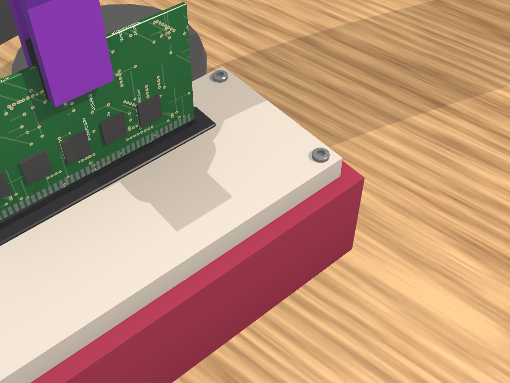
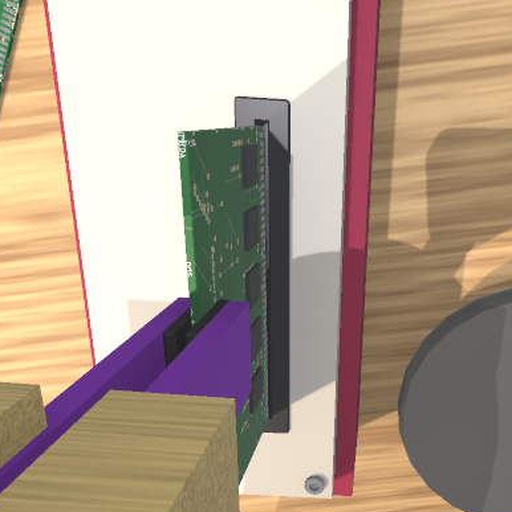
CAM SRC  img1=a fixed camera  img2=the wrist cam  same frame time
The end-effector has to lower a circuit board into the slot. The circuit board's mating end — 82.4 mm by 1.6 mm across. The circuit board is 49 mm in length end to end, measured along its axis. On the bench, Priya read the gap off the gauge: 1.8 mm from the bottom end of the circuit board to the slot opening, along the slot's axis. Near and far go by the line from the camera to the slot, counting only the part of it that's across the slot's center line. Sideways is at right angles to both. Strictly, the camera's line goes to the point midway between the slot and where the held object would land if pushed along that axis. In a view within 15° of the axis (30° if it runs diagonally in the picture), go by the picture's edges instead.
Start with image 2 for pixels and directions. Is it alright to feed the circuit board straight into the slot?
Yes. It's lined up and straight, so slide it straight in.
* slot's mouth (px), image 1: x=96, y=173
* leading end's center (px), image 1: x=96, y=168
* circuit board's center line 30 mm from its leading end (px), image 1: x=79, y=102
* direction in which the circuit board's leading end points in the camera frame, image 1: [-0.02, 0.65, 0.76]
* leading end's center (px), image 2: x=263, y=287
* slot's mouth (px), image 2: x=264, y=284
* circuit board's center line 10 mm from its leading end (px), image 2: x=253, y=299
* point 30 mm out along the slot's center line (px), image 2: x=235, y=323
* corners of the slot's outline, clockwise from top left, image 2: x=256, y=124, x=267, y=125, x=270, y=415, x=261, y=415
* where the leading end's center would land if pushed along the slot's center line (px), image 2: x=264, y=285
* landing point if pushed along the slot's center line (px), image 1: x=97, y=172
